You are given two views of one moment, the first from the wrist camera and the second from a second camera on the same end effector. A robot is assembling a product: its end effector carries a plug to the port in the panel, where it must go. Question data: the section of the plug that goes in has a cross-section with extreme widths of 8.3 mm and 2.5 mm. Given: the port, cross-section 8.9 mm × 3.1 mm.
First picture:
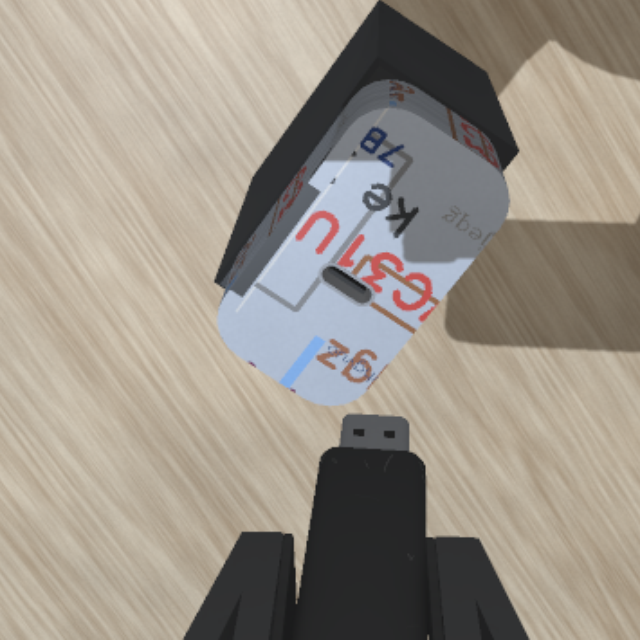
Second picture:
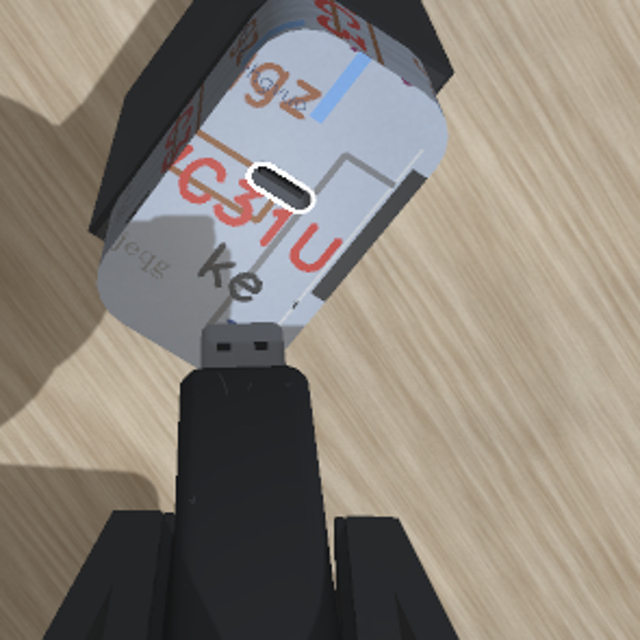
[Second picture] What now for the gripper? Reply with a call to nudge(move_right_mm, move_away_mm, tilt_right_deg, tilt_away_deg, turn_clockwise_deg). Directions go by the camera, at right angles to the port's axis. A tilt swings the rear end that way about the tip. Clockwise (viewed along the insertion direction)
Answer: nudge(4.8, 1.2, -2, -2, 36)
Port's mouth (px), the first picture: (346, 284)
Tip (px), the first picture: (375, 422)
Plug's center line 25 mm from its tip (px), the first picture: (361, 620)
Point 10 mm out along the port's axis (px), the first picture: (343, 324)
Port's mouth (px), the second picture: (281, 187)
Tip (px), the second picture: (241, 331)
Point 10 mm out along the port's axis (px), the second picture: (283, 236)
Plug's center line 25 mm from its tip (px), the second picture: (252, 581)
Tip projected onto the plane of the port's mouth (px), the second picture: (243, 179)
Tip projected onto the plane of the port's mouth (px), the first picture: (377, 292)
